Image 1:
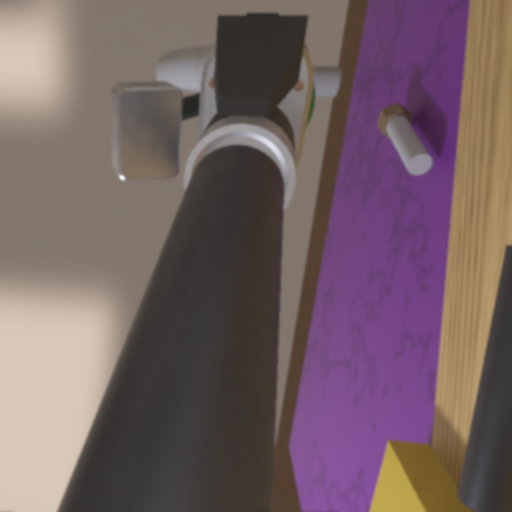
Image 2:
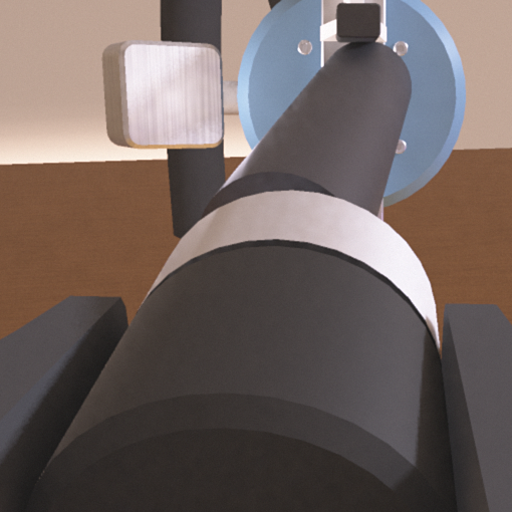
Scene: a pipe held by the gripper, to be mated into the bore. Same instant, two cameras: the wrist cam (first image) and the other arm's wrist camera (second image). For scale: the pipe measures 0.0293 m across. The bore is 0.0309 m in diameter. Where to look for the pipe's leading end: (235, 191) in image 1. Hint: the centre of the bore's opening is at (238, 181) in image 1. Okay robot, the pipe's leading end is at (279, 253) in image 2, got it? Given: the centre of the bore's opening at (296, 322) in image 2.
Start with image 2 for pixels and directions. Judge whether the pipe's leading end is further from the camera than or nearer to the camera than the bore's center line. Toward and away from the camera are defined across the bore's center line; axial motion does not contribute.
further

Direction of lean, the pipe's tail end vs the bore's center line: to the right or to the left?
right

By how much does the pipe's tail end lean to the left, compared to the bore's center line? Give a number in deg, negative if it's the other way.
-5

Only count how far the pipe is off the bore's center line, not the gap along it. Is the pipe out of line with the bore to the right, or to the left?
left

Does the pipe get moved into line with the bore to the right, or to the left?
right
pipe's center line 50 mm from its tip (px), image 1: (216, 282)
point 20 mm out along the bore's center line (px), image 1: (233, 201)
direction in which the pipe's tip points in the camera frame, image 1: [0.23, -0.62, 0.75]
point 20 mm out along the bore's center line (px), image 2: (308, 264)
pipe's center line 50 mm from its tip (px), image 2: (324, 166)
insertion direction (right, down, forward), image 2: [-0.02, 0.46, -0.89]
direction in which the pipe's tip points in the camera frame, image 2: [-0.11, 0.45, -0.89]
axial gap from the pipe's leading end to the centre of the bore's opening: 26 mm
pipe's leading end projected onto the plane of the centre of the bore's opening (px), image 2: (257, 327)
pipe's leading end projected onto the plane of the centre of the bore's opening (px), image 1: (242, 166)

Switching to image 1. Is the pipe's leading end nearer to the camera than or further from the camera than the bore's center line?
nearer

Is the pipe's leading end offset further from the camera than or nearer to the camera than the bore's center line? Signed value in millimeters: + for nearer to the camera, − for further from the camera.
6
